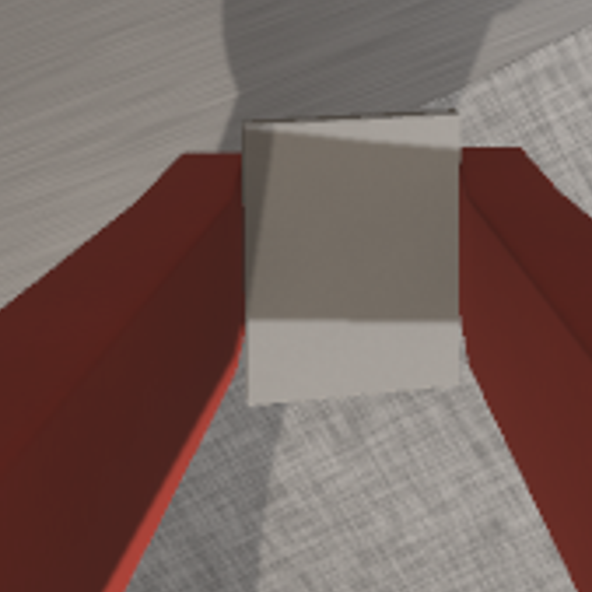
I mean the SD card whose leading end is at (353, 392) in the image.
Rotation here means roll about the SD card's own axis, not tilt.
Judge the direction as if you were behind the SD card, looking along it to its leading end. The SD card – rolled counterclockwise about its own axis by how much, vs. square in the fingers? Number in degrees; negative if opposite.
10.2
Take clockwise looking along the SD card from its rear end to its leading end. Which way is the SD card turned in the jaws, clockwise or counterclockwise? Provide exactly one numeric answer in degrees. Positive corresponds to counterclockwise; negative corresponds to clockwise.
10.2
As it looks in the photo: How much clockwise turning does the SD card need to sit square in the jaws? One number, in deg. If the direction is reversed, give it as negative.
10.2
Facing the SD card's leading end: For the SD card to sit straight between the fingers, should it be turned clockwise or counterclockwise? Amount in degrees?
Counterclockwise, 10.2°
